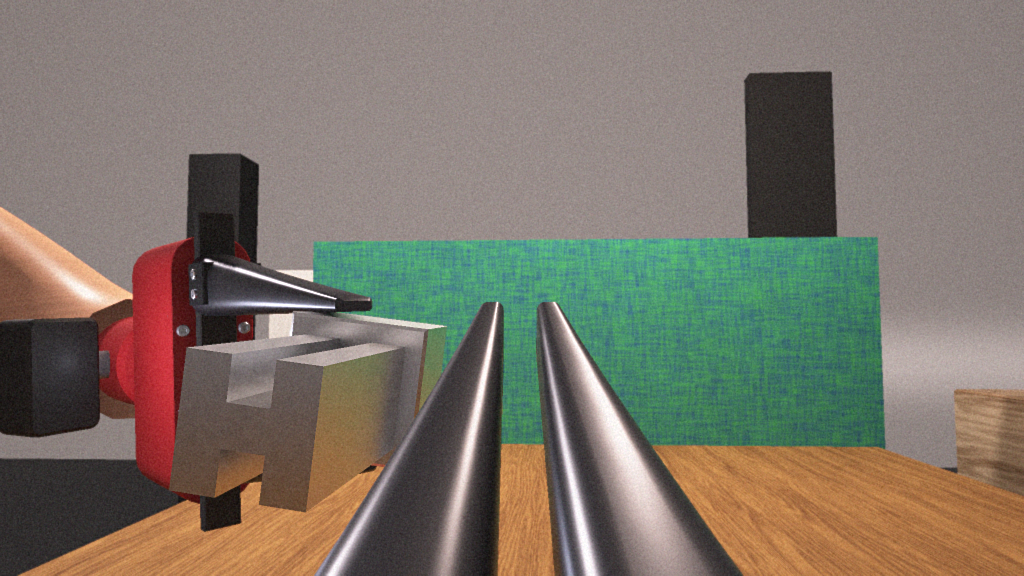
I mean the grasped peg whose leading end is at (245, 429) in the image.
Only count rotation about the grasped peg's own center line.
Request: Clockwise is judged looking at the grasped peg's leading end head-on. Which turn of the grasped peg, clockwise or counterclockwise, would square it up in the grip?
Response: counterclockwise
